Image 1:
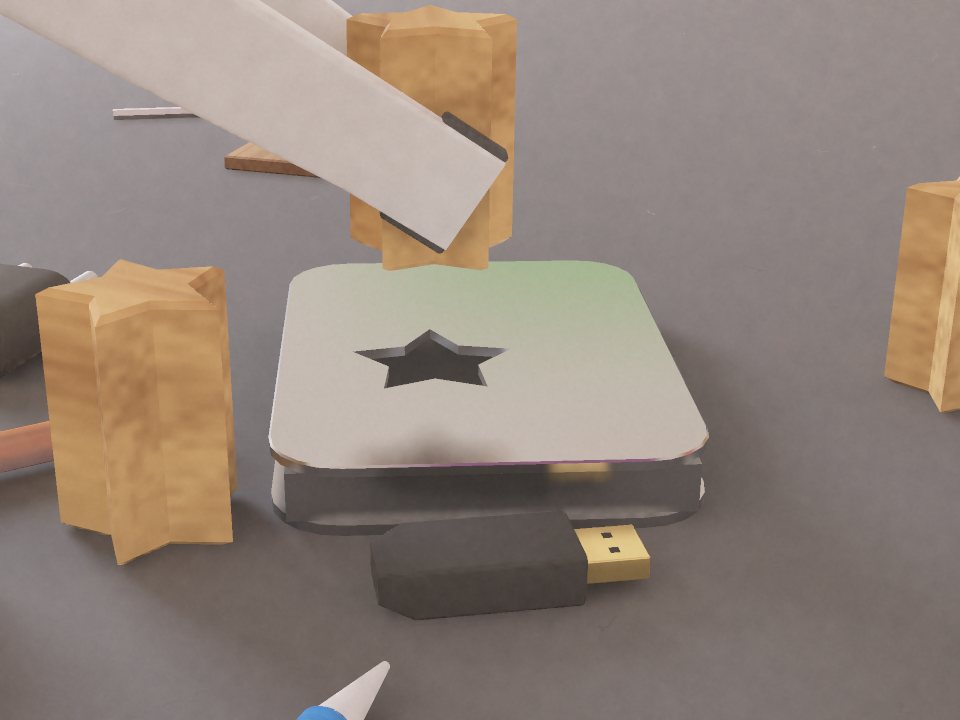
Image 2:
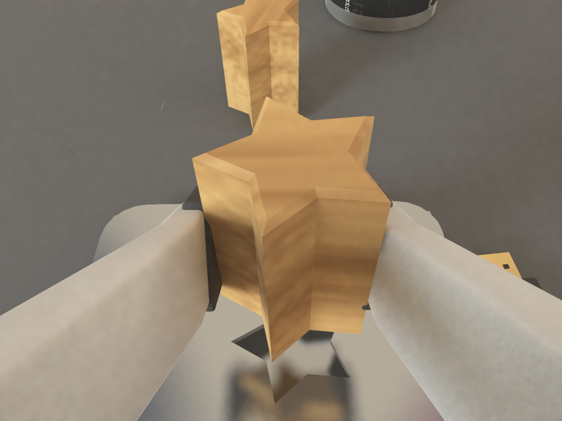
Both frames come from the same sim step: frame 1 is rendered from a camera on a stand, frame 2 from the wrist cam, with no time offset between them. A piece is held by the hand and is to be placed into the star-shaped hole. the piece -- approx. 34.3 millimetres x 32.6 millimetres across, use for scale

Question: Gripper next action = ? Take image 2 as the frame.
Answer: It's lined up and straight, so slide it straight in.
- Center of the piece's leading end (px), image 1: x=432, y=250
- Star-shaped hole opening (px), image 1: x=433, y=360
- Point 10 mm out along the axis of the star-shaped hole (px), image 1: x=432, y=316
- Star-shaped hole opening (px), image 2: x=295, y=340
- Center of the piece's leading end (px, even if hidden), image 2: x=295, y=296
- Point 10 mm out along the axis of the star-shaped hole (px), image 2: x=295, y=324
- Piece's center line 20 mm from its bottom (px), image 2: x=296, y=248
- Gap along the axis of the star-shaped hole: 2.48 cm
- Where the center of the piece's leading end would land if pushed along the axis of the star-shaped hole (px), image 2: x=295, y=340
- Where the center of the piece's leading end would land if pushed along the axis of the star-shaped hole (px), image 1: x=433, y=360
